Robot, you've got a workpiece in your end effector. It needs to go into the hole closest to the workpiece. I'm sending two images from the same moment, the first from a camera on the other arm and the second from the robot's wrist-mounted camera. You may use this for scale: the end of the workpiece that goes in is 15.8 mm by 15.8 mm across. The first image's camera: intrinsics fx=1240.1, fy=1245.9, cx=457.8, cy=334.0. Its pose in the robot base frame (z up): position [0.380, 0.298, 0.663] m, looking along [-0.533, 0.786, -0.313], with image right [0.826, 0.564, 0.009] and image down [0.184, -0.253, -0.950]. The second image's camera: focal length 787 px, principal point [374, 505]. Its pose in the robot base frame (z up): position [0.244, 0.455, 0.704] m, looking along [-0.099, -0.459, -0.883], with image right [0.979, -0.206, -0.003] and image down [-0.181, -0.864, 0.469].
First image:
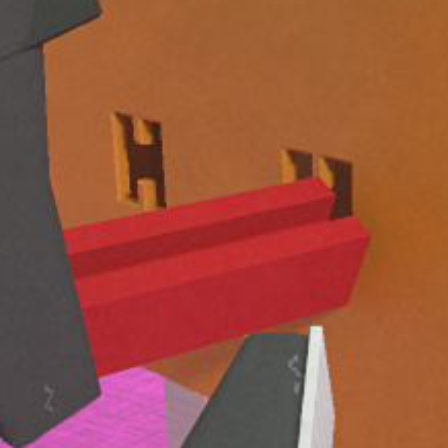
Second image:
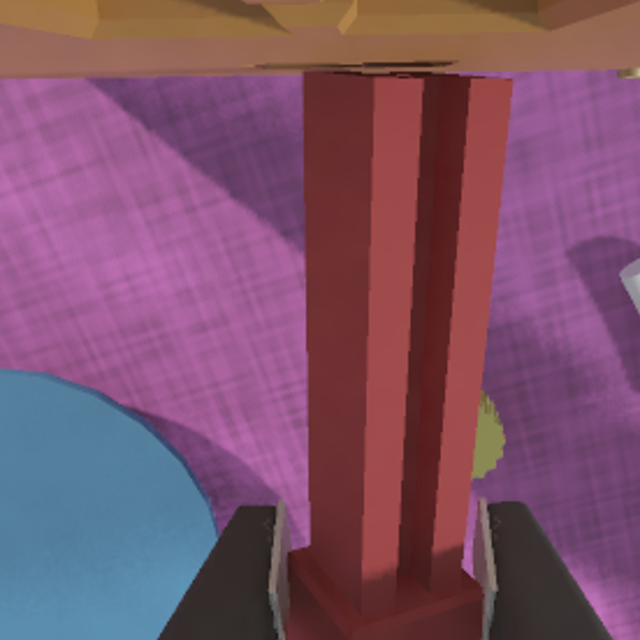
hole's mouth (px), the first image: [317, 209]

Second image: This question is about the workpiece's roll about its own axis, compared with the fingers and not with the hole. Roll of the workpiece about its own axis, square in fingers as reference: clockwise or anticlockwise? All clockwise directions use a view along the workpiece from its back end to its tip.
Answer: clockwise

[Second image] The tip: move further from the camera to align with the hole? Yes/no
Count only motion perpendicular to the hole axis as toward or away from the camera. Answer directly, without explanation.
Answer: no

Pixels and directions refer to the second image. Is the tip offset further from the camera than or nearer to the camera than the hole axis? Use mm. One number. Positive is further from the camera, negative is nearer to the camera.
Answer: 5
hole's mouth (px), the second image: [352, 65]
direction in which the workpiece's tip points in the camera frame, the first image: [0.74, -0.25, 0.62]

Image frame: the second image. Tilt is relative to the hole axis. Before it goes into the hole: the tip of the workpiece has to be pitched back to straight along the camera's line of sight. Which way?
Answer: Away from the lens

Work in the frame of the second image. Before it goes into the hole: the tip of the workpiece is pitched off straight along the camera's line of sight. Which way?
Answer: Toward the lens
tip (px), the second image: [404, 74]
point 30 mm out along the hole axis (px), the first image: [165, 237]

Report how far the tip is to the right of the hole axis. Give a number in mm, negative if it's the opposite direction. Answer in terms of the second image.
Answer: 5

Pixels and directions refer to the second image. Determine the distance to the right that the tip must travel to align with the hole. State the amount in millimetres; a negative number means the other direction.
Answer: -5
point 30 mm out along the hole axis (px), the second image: [359, 364]
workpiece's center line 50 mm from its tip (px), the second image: [386, 496]
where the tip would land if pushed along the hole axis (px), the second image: [404, 66]
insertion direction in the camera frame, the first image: [0.71, -0.21, 0.67]
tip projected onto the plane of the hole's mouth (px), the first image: [336, 240]

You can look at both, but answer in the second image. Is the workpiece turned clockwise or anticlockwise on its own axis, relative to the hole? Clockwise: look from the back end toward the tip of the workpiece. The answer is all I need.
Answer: clockwise

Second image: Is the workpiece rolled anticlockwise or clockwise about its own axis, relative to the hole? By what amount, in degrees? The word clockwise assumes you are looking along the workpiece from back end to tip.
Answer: clockwise, 29°
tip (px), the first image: [333, 241]
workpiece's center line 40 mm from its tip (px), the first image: [119, 294]

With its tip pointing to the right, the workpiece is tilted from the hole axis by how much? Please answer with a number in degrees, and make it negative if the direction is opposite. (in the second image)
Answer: 2

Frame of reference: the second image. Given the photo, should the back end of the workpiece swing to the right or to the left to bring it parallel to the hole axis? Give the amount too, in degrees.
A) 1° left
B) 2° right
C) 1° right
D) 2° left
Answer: B
